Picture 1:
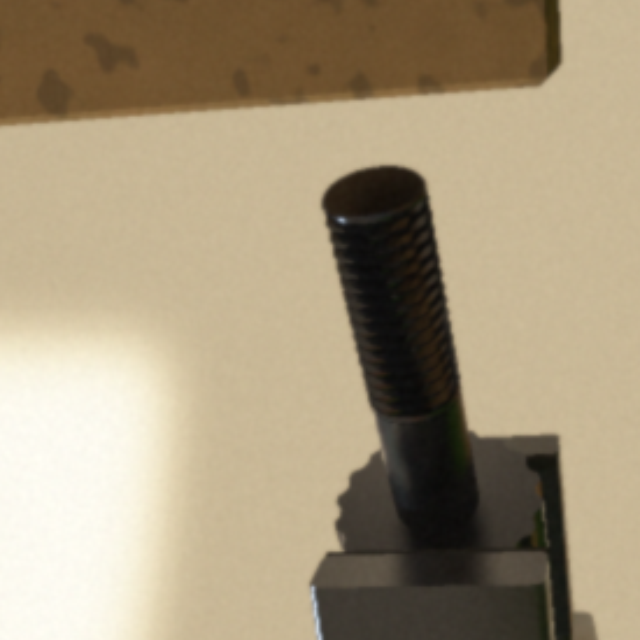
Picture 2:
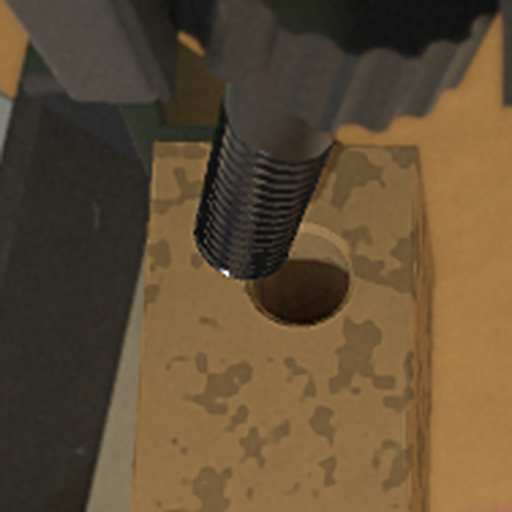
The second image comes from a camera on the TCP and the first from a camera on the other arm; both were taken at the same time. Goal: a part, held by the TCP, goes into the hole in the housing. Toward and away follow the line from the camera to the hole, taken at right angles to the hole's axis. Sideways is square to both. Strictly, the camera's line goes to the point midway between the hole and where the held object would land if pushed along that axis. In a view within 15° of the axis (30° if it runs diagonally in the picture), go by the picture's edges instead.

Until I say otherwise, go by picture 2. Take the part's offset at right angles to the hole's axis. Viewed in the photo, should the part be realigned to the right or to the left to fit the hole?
Right
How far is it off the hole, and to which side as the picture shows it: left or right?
3.3 mm to the left
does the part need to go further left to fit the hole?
no
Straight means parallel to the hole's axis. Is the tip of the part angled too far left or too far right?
Too far left
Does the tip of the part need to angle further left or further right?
Further right
